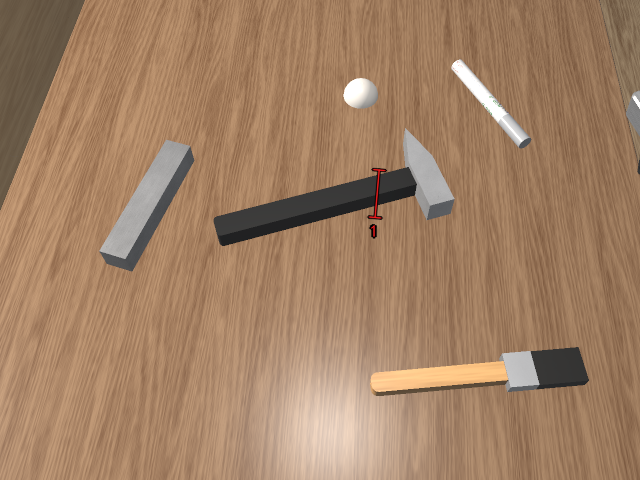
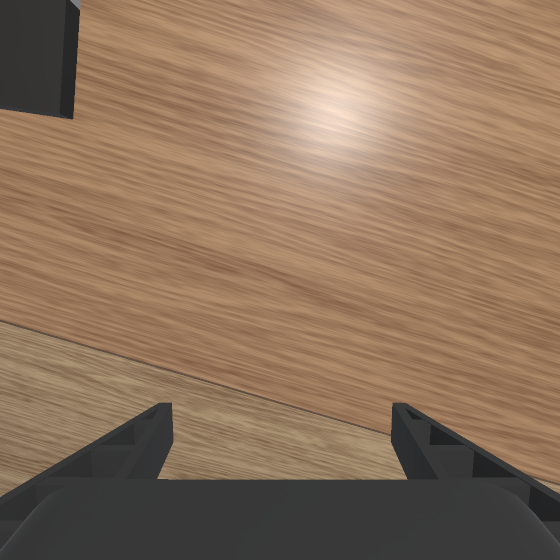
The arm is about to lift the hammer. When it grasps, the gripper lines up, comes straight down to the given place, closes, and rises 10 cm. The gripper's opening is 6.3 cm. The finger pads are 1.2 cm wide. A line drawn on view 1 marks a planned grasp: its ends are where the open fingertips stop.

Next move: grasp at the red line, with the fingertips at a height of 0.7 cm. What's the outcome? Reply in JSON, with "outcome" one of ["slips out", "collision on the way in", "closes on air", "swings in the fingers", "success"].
{"outcome": "swings in the fingers"}
